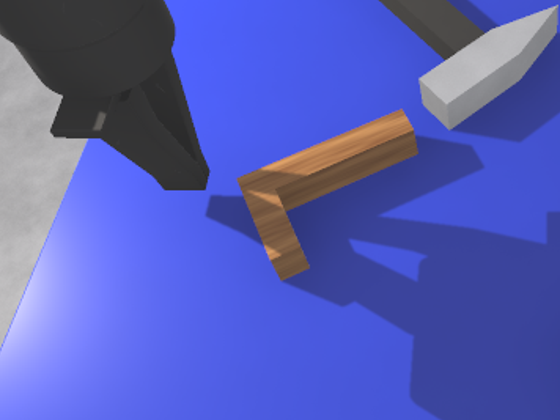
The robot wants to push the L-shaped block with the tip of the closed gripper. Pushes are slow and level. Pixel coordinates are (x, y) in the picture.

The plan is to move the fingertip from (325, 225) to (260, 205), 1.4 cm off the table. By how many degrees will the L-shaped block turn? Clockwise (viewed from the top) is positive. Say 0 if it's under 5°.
31
